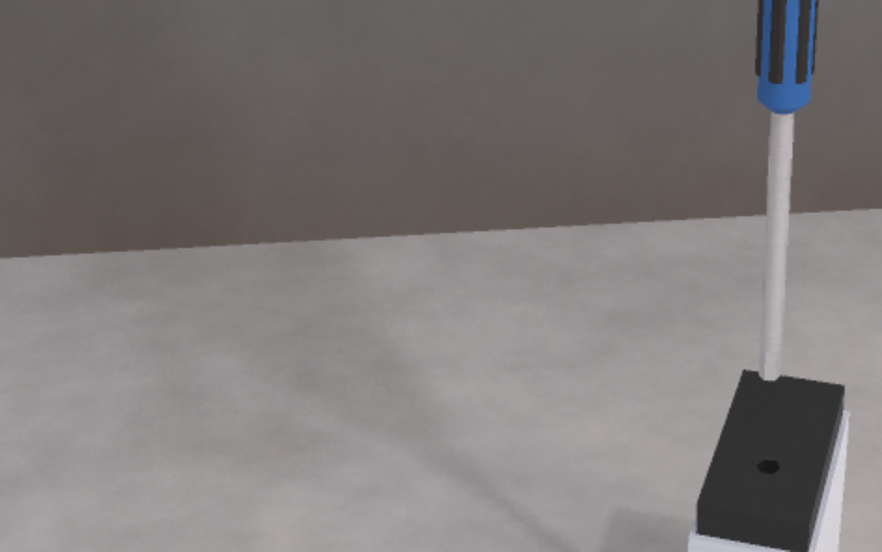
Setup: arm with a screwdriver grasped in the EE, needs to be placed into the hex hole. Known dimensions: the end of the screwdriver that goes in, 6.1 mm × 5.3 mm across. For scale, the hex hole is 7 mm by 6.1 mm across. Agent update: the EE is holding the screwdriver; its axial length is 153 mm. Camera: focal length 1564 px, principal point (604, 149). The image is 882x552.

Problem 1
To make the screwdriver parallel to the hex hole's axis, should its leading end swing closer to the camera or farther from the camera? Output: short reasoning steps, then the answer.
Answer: If it were straight, the screwdriver would be seen about 53° from end-on
It's seen about 55° from end-on
Its rear end leans 55 - 53 = 2° farther from the camera, so its leading end points closer to the camera
Answer: farther
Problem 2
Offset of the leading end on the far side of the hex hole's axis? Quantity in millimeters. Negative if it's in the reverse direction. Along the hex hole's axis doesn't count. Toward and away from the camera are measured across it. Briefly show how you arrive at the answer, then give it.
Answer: Leading end at (769, 376), hex hole at (768, 466)
Gap along the axis ≈ 35.9 mm
Pushed straight in, it lands at (765, 473)
Its miss has a component of 8.1 px closer to the camera
Scale that way ≈ 2.26 px/mm
Offset = 8.1 / 2.26 = 3.6 mm
Answer: -3.6
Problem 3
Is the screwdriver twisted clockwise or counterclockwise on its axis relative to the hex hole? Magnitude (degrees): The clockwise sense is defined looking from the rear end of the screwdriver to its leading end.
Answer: Can't tell exactly from this view: probably between 7 degrees clockwise and 25 degrees counterclockwise. I'd look again from closer, or from another side.
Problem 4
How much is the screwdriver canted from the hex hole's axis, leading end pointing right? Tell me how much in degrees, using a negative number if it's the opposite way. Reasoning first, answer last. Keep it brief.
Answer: Leading end at (769, 376)
50 mm back along its center line: (777, 221)
If it were straight, that would be at (774, 226)
The difference has a component of 2.2 px right
At about 3.75 px/mm, that's 2.2 / 3.75 = 0.6 mm
Its rear end leans asin(0.6 / 50) = 1° that way, so its leading end points left
Answer: -1
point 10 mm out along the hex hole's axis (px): (769, 439)
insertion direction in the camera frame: [0.02, 0.87, 0.49]
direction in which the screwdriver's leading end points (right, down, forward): [0.01, 0.89, 0.45]
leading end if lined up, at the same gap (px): (771, 368)
